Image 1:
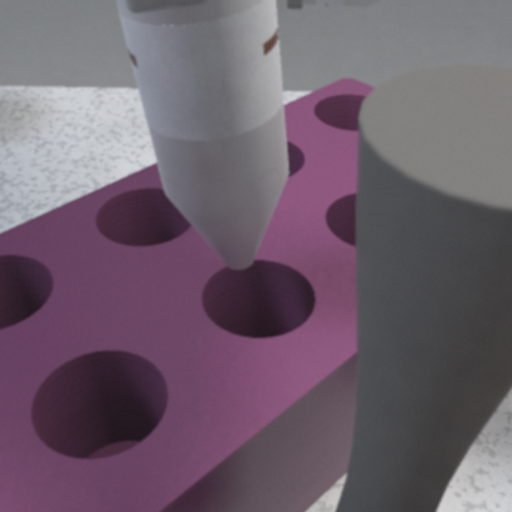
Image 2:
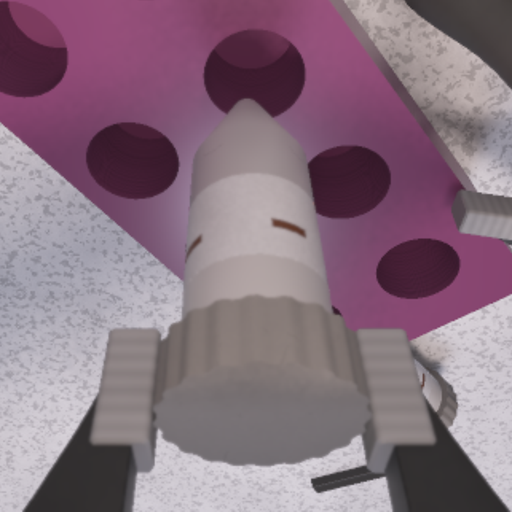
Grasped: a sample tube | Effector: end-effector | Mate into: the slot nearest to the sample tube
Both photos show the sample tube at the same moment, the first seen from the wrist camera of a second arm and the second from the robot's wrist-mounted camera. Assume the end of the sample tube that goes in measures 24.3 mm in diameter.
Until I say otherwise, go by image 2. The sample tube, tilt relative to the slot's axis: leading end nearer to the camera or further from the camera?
nearer
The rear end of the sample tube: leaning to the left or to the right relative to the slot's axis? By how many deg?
0°
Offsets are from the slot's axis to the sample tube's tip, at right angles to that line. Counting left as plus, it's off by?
2.3 mm
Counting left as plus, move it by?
-2.3 mm
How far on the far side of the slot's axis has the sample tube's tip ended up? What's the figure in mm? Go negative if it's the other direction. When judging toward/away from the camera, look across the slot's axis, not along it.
+3.9
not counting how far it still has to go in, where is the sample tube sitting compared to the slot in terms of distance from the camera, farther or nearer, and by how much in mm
farther, 3.9 mm
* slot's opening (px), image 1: [258, 296]
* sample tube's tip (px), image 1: [239, 260]
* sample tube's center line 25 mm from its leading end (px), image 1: [223, 161]
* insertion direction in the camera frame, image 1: [-0.01, 0.72, 0.69]
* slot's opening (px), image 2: [254, 77]
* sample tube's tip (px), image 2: [246, 108]
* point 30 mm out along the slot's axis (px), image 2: [259, 140]
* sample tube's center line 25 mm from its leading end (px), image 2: [250, 179]
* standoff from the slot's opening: 9.2 mm
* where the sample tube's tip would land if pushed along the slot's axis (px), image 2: [246, 91]
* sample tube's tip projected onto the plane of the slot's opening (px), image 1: [239, 291]
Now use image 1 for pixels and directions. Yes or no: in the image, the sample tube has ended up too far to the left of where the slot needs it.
Yes
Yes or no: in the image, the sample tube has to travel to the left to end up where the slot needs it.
No
